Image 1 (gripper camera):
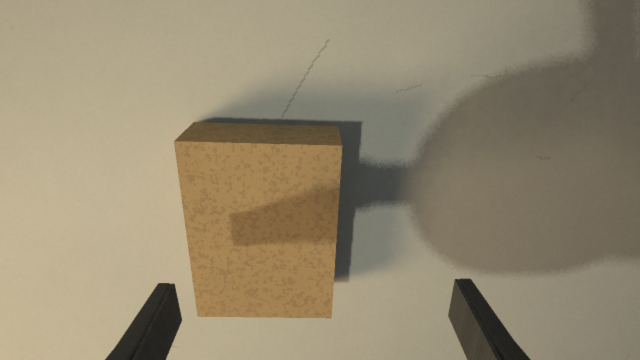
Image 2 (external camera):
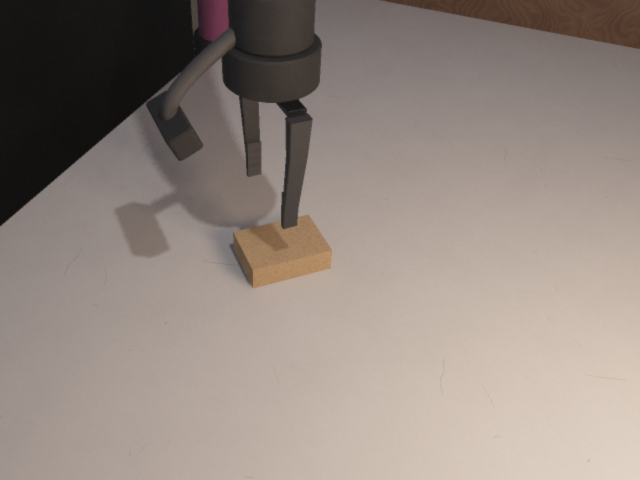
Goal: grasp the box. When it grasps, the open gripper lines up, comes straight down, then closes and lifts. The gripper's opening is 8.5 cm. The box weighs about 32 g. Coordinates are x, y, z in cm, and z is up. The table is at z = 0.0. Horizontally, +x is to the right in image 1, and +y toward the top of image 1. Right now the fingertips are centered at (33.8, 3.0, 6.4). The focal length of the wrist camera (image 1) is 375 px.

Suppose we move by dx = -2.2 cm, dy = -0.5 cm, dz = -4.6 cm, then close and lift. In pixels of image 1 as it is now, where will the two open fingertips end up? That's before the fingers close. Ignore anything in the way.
(163, 234) and (361, 231)

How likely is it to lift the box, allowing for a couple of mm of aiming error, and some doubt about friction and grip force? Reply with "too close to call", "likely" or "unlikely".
likely

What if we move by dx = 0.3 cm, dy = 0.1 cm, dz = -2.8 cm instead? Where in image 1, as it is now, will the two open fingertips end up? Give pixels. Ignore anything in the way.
(210, 247) and (434, 243)

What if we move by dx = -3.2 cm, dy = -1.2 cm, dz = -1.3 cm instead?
(106, 302) and (345, 298)
